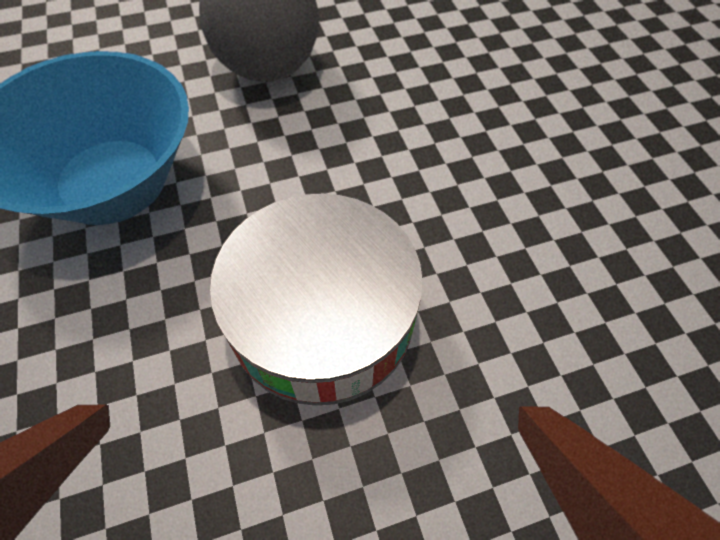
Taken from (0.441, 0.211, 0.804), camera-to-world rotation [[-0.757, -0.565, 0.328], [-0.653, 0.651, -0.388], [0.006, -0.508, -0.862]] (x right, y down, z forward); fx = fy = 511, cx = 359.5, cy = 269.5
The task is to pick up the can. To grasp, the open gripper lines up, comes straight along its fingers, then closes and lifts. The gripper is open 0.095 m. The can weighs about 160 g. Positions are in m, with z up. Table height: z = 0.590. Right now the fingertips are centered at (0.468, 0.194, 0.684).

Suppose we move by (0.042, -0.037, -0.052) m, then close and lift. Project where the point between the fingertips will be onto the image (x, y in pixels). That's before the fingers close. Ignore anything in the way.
(309, 303)

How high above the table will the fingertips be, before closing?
0.043 m

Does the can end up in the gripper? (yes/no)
no

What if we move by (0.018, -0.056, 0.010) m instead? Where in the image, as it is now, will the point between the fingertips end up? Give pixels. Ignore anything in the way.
(404, 205)

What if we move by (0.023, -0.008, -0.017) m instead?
(279, 357)

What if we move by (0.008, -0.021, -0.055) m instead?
(351, 397)
